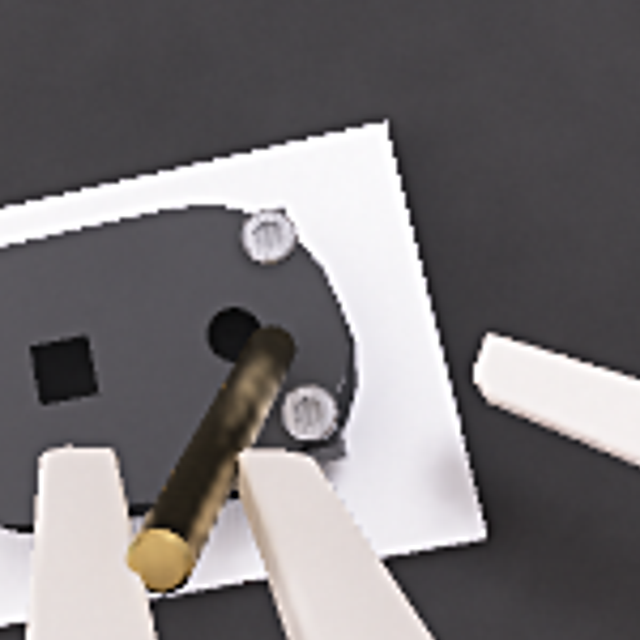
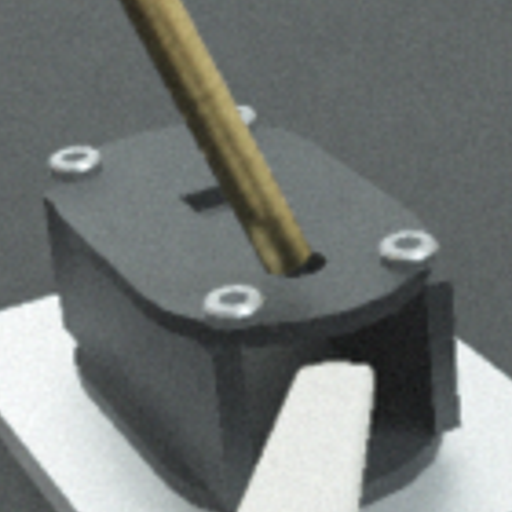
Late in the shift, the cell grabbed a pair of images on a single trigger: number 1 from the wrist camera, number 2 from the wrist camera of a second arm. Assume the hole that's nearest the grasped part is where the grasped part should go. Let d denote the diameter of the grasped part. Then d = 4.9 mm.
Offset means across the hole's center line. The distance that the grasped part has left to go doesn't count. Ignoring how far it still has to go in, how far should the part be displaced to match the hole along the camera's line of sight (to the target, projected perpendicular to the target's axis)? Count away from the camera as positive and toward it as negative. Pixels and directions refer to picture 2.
+4.4 mm

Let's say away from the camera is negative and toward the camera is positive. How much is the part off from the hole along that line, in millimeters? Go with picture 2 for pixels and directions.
+4.4 mm

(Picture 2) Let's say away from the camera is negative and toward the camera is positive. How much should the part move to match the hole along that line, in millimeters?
-4.4 mm

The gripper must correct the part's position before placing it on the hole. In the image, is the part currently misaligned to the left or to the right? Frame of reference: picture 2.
To the left

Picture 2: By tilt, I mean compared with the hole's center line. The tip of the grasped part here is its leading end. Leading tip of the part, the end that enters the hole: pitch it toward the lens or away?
Toward the lens

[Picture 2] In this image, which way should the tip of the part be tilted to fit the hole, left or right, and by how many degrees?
Left, 19.9 degrees
